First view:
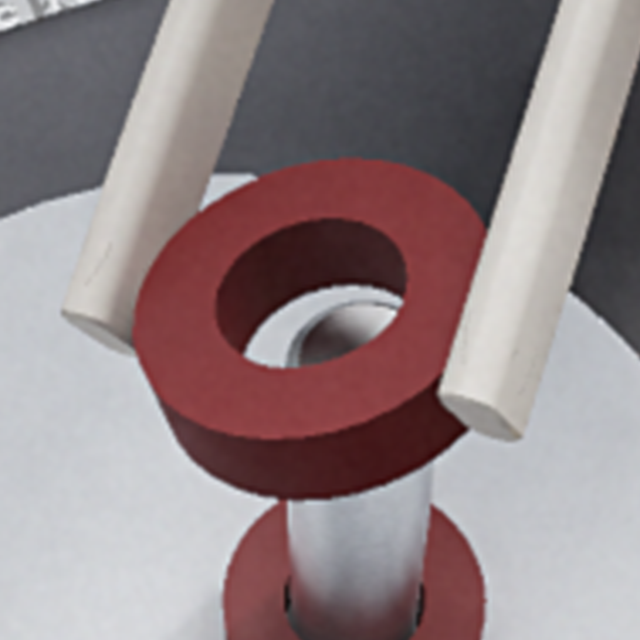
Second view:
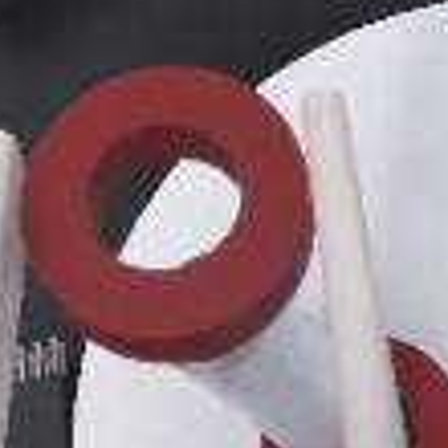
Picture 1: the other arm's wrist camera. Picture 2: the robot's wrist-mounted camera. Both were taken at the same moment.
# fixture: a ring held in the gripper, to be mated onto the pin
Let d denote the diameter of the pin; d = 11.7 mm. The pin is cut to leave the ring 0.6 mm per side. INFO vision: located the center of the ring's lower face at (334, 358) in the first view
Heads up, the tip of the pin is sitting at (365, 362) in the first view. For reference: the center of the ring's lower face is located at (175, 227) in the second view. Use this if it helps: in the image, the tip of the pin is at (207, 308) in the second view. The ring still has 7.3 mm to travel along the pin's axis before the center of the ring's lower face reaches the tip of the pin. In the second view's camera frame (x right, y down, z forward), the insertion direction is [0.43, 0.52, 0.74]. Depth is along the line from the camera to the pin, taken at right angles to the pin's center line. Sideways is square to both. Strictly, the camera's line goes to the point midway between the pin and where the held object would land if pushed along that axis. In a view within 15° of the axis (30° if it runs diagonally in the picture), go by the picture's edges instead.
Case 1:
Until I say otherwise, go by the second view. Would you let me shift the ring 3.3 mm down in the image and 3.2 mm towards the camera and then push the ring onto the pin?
Not yet. Swing the ring's tail end 10° down in the image and 13° away from the camera, pivoting on its leading end. Then make that move, and push it straight on.
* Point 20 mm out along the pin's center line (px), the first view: (373, 201)
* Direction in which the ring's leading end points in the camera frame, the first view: [0.20, 0.51, 0.84]
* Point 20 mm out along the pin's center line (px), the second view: (102, 217)
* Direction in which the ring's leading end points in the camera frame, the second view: [0.16, 0.54, 0.83]
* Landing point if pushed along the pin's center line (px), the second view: (209, 259)
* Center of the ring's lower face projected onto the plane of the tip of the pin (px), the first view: (333, 410)
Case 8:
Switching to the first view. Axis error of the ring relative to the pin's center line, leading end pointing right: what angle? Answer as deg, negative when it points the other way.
14
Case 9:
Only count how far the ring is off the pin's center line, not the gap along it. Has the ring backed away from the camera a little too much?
No
